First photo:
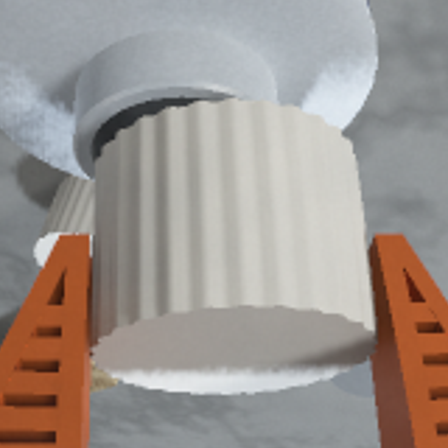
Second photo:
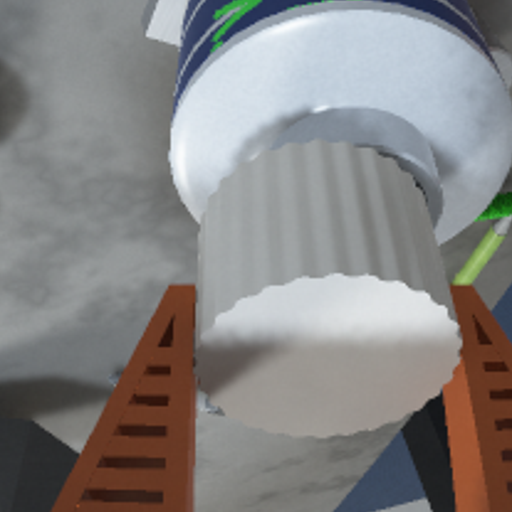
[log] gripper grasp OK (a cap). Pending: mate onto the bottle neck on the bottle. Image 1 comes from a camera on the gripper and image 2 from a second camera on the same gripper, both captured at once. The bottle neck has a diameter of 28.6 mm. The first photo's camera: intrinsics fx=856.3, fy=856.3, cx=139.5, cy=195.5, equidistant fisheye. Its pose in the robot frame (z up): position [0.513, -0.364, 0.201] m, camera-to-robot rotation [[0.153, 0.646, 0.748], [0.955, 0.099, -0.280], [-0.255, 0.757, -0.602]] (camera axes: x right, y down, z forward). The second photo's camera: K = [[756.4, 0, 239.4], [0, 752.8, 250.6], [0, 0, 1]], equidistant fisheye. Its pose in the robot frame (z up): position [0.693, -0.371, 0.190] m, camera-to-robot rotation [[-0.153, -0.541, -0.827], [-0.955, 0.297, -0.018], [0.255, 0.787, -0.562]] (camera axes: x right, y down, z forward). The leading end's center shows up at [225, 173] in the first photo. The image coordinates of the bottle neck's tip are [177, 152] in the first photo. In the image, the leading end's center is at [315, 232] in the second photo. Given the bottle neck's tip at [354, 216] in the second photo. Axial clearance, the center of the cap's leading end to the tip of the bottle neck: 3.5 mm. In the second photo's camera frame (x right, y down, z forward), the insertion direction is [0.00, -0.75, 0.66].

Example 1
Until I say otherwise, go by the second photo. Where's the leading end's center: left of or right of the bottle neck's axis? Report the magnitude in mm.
left, 6.3 mm
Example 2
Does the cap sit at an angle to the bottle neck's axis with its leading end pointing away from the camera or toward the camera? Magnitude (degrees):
away, 4 degrees
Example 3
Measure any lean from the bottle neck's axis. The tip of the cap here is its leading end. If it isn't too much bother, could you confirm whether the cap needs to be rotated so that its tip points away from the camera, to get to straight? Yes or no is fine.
No
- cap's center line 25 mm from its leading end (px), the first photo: [234, 352]
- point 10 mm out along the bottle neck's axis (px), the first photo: [179, 215]
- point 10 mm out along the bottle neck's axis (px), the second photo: [361, 265]
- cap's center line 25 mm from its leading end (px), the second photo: [328, 364]
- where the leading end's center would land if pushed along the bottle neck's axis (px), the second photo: [313, 216]
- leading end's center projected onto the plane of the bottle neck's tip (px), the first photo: [224, 152]
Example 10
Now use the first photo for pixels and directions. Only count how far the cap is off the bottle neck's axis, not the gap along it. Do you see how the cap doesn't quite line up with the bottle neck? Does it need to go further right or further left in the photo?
It needs to go further left.
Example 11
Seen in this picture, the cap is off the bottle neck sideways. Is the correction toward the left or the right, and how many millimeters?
Toward the left, 6.3 mm
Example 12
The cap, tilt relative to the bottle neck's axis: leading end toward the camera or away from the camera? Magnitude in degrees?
toward, 4 degrees
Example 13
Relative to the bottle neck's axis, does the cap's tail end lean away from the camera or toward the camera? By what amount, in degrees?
away, 4 degrees
